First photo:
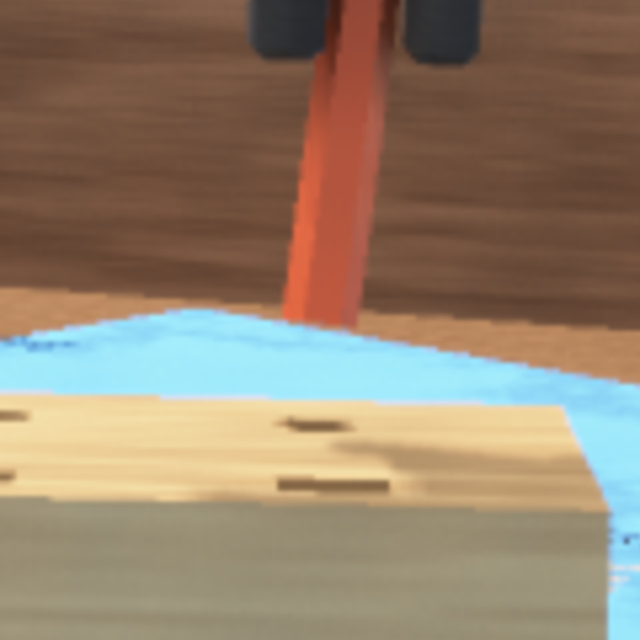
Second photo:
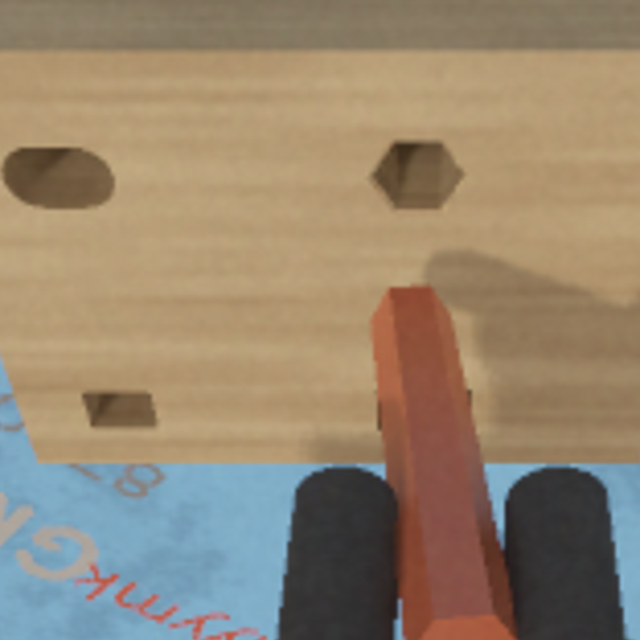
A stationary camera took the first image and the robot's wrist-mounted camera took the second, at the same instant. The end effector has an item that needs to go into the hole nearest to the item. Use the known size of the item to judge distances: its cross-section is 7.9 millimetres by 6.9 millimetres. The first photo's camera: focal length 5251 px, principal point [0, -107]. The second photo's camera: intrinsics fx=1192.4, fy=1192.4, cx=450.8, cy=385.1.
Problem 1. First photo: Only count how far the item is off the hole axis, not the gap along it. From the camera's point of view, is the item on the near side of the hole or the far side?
The near side.
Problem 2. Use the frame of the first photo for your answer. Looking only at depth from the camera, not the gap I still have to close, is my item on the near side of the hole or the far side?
It's on the near side.
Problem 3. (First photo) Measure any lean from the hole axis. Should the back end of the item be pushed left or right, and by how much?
Left, 6°
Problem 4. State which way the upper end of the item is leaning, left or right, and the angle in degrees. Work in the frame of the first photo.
Right, 6 degrees
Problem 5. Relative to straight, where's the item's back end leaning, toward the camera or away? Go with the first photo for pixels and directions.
It's leaning away from the camera.
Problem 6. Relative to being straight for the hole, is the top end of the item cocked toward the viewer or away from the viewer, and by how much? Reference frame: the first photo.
Away from the viewer, 10°
